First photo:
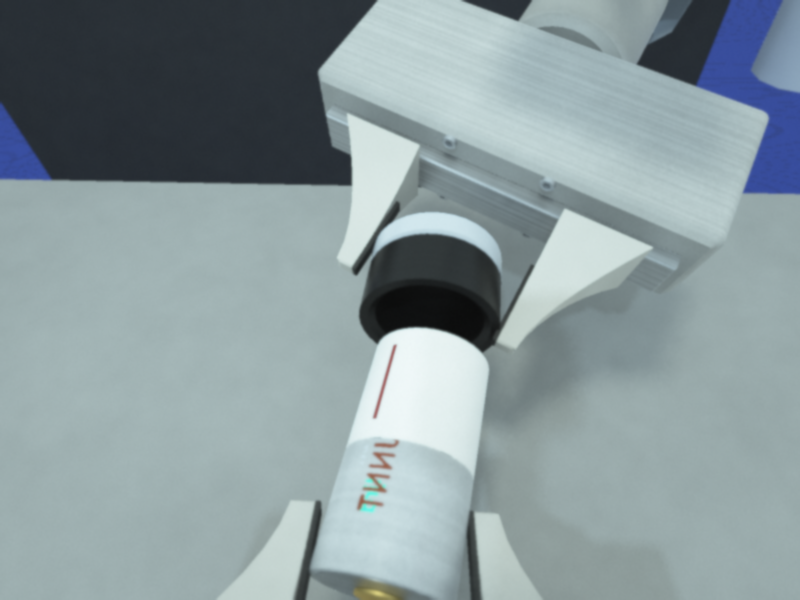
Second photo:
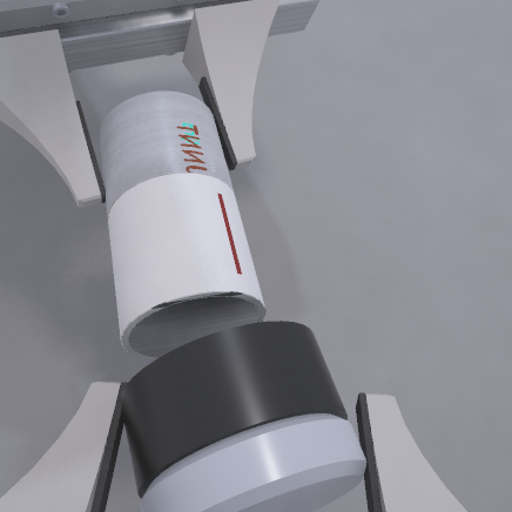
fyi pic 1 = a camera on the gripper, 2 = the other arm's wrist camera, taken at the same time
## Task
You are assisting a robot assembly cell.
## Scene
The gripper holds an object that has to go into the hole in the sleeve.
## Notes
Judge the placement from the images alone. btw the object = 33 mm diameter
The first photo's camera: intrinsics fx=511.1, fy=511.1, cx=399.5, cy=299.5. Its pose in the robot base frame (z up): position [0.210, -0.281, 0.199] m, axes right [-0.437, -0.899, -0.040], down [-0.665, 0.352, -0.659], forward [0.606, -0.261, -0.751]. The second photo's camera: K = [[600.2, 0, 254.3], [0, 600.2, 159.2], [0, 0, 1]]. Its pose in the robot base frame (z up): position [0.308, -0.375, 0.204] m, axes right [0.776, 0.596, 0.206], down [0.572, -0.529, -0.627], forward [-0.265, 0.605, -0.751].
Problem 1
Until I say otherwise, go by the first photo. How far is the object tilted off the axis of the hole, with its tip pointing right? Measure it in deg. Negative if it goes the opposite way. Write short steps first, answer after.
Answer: Tip at (432,361)
50 mm back along its center line: (391,541)
If it were straight, that would be at (410,546)
The difference has a component of 18.9 px left
At about 4.34 px/mm, that's 18.9 / 4.34 = 4.4 mm
Its rear end leans asin(4.4 / 50) = 5° that way, so its tip points right
So: 5

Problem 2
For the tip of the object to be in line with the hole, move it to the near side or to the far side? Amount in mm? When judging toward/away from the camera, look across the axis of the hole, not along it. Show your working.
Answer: The first photo: tip at (432,361), hole at (428,325)
The second photo: tip at (195,329), hole at (221,372)
Let g be the gap along the axis, d the offset away from the first photo's camera, and s the offset to the right in the first photo
s ≈ 2.4 mm
In the first photo it looks 10.4 mm out along the axis: 0.81 g + 0.58 d - 0.01 s = 10.4
In the second photo it looks 10.5 mm out along the axis: 0.95 g - 0.32 d + 0.06 s = 10.5
Solving: g = 11.5 mm, d = 1.9 mm
So: 1.9 mm to the near side

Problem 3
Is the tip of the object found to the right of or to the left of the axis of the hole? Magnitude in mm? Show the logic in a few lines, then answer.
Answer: Tip at (432,361), hole at (428,325)
Gap along the axis ≈ 11.6 mm
Pushed straight in, it lands at (435,329)
Its miss has a component of 8.0 px right
Scale that way ≈ 3.3 px/mm
Offset = 8.0 / 3.3 = 2.4 mm
So: 2.4 mm right

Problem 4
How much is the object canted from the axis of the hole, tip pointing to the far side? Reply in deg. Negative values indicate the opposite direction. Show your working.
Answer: Tip at (432,361)
50 mm back along its center line: (391,541)
If it were straight, that would be at (410,546)
The difference has a component of 0.5 px to the near side
At about 1.05 px/mm, that's 0.5 / 1.05 = 0.5 mm
Its rear end leans asin(0.5 / 50) = 1° that way, so its tip points to the far side
So: 1

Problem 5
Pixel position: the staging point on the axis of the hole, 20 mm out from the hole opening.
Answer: (420,383)

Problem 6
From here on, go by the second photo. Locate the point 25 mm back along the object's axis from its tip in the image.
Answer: (178,236)

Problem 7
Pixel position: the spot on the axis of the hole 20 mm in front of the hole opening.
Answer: (196,290)

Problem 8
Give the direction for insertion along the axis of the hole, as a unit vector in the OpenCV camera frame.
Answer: [0.32, 0.74, -0.59]

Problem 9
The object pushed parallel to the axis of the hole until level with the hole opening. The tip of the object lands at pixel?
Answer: (209,378)

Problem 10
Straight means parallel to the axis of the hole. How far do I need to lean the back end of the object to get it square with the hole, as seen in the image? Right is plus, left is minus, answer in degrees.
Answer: -5°

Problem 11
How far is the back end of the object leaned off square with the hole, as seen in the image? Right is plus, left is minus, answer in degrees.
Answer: 5°
